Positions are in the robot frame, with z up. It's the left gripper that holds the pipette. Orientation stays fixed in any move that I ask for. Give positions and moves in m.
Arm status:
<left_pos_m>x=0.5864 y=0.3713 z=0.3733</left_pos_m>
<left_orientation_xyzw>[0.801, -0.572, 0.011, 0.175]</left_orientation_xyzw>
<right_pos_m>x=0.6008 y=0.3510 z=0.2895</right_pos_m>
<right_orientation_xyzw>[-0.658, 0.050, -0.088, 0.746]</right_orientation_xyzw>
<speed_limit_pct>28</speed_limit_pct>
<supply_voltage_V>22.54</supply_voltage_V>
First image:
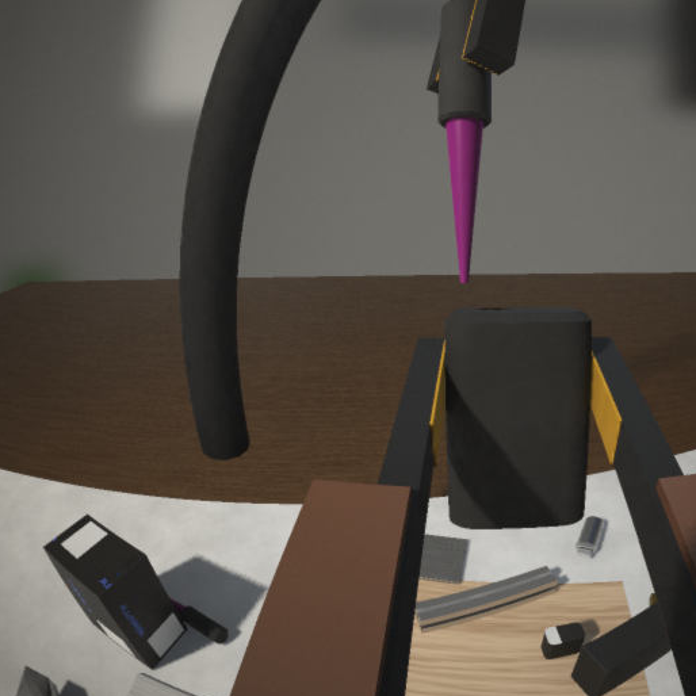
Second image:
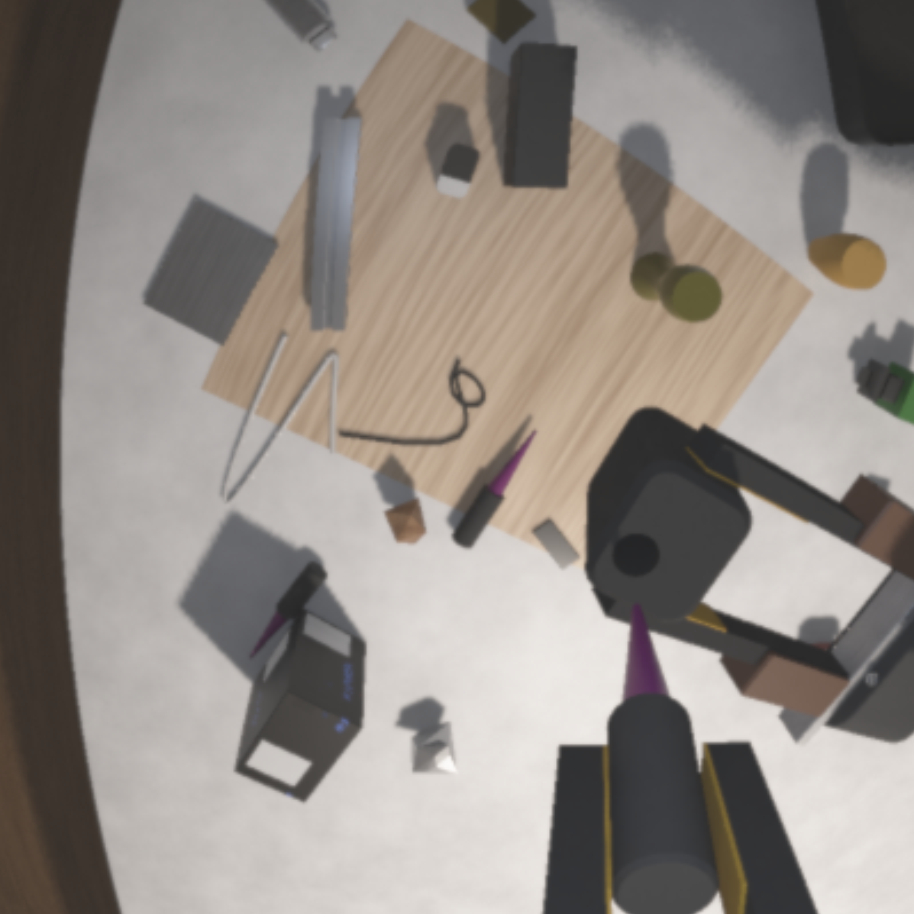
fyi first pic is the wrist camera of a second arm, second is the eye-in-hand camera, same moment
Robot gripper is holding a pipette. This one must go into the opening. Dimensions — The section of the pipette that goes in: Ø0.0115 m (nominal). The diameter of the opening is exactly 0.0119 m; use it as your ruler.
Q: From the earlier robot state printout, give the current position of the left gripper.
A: x=0.5864 y=0.3713 z=0.3733
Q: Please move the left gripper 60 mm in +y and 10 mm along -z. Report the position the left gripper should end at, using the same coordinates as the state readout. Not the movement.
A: x=0.5864 y=0.4313 z=0.3633
